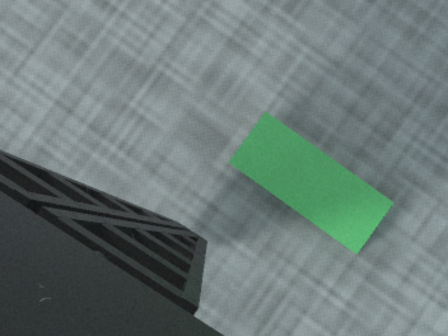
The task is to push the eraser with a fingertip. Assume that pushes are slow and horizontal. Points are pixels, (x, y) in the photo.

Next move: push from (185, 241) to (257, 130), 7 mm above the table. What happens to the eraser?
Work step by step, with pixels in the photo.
In the photo, it goes mostly up.
The center of mass is at (313, 183).
The push's line passes left of the center of mass.
Pushing up, left of the center of mass, turns it clockwise.
Answer: It slides, and turns clockwise by about 30° (seen from above).
